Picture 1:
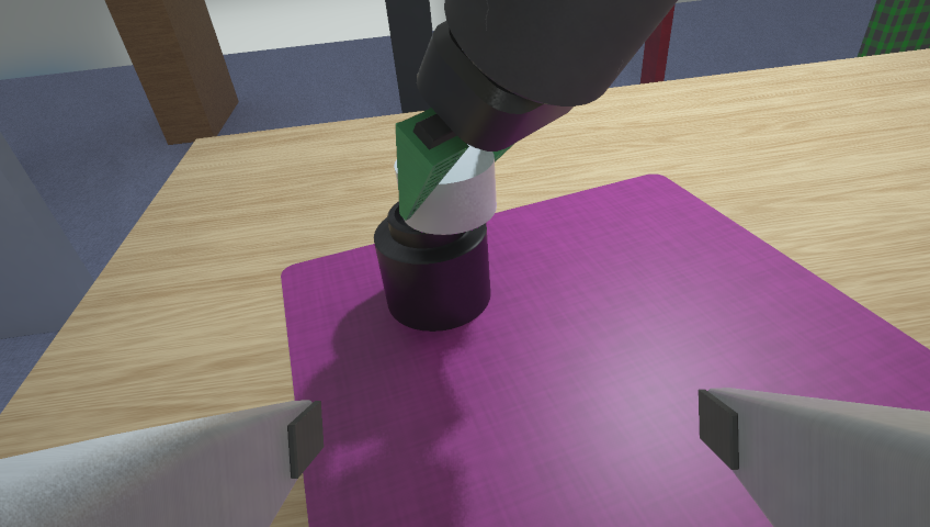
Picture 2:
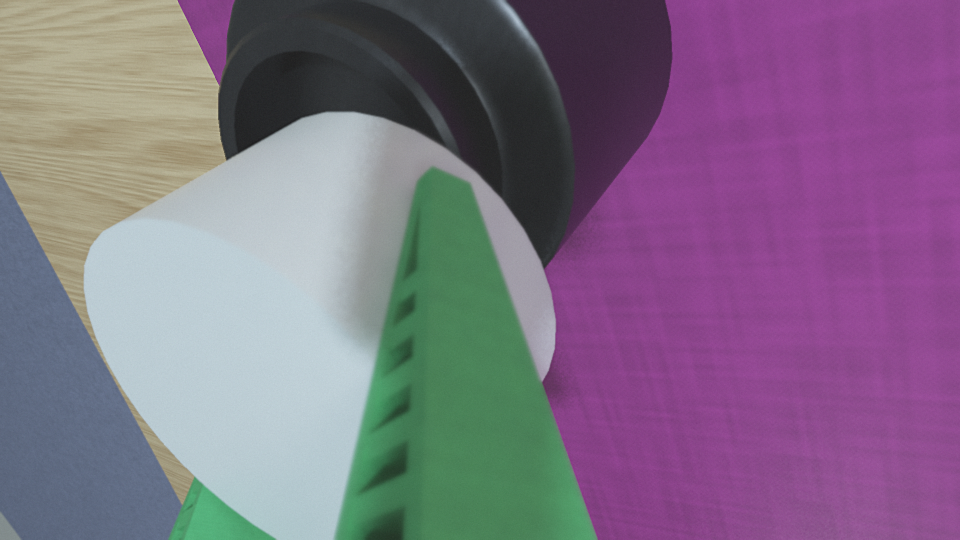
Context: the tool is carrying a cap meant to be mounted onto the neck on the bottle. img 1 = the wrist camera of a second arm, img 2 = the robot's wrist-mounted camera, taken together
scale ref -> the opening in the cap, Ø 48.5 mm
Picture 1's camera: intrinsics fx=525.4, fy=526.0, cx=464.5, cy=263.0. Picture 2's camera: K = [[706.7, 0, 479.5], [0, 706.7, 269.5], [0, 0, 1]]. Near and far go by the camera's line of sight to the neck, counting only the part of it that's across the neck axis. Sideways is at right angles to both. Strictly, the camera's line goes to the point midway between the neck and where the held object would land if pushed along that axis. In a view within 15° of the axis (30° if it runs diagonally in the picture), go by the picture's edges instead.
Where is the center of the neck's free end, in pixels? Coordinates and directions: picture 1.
(427, 210)
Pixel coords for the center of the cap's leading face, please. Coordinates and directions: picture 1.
(449, 208)
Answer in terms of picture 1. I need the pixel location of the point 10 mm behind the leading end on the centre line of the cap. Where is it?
(447, 192)
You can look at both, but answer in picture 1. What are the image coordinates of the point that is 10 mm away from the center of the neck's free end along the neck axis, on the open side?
(425, 195)
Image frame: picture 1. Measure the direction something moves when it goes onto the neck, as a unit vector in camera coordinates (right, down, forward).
[0.08, 0.80, 0.59]
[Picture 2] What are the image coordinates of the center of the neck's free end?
(333, 178)
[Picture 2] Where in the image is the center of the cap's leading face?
(391, 282)
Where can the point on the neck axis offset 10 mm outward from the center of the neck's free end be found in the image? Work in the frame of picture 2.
(289, 208)
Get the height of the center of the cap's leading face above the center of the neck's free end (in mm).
6
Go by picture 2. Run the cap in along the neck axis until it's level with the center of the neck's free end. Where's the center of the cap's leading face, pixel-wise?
(414, 259)
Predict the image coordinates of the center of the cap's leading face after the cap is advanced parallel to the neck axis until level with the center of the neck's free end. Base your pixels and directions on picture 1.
(450, 218)
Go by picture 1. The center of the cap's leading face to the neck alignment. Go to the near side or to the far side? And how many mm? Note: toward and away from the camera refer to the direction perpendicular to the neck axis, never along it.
12 mm to the far side
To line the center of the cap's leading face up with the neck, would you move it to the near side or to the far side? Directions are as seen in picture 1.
Far side
